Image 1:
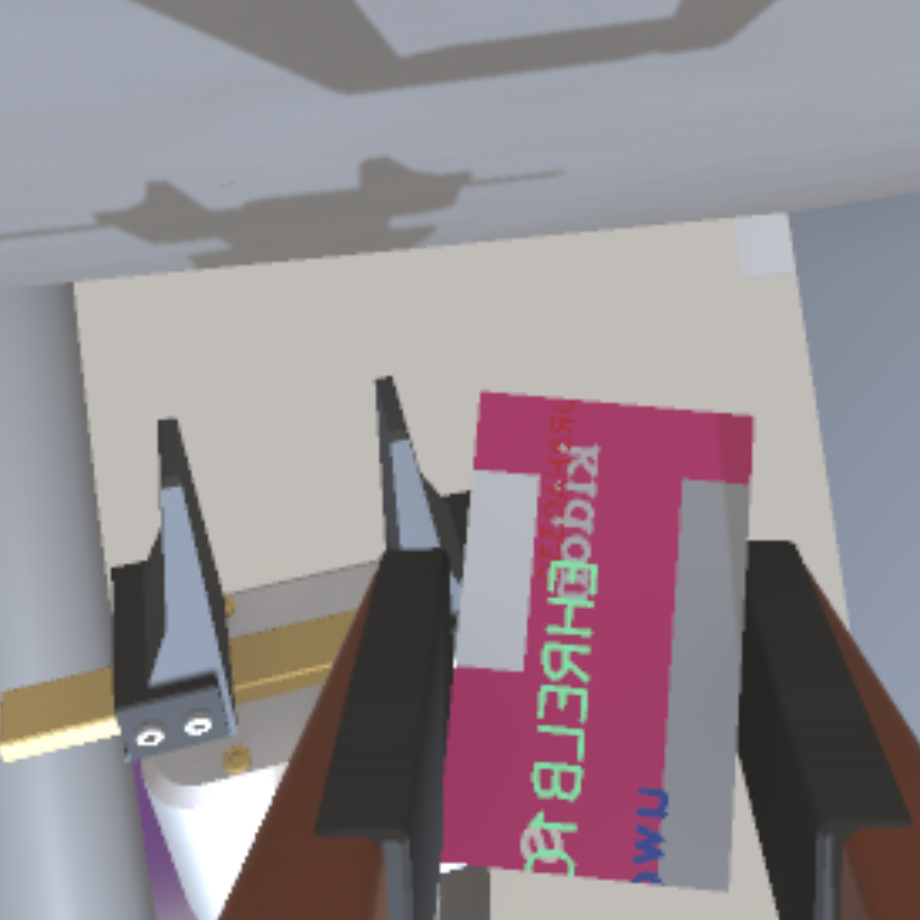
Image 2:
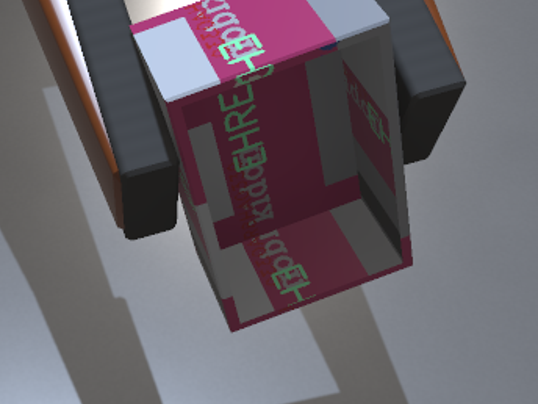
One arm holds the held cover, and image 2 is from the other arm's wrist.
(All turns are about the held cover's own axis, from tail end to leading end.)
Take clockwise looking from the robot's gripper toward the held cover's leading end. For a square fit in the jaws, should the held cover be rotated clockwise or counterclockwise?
Counterclockwise
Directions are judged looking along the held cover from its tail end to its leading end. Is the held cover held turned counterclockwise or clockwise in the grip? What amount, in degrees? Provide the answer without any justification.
6 degrees clockwise
